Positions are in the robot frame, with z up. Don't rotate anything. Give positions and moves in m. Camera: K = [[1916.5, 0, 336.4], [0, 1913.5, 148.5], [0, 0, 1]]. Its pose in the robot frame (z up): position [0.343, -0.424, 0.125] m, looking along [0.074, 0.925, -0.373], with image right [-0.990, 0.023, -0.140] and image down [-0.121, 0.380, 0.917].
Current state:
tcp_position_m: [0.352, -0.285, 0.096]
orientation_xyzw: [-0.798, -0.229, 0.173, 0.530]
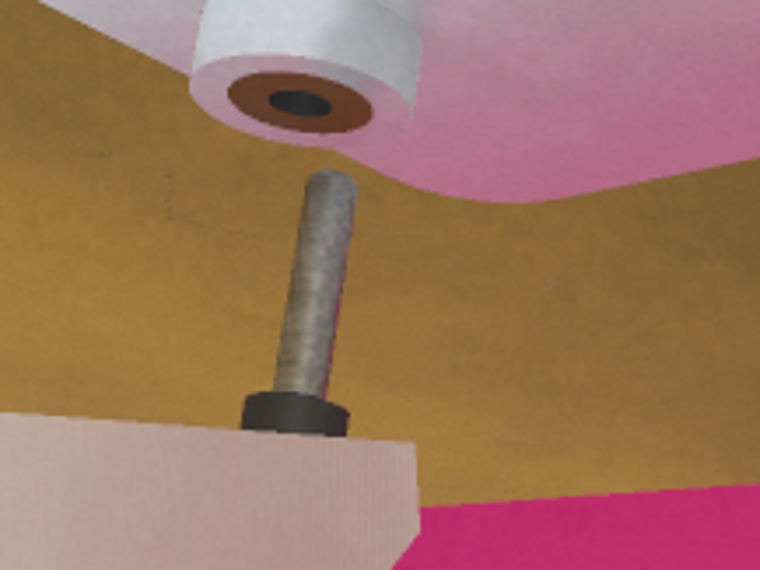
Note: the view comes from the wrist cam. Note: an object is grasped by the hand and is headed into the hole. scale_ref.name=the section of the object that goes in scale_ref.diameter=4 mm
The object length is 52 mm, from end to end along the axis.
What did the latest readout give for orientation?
[-0.798, -0.229, 0.173, 0.530]
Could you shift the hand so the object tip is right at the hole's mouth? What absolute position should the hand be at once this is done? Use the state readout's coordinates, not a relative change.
[0.355, -0.293, 0.094]
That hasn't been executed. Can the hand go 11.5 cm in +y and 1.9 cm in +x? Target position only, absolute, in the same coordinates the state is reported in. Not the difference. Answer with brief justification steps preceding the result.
Now at [0.352, -0.285, 0.096]
Move by [0.019, 0.115, 0.000]
x: 0.352 + 0.019 = 0.371
y: -0.285 + 0.115 = -0.170
z: 0.096 + 0.000 = 0.096
Answer: [0.371, -0.170, 0.096]
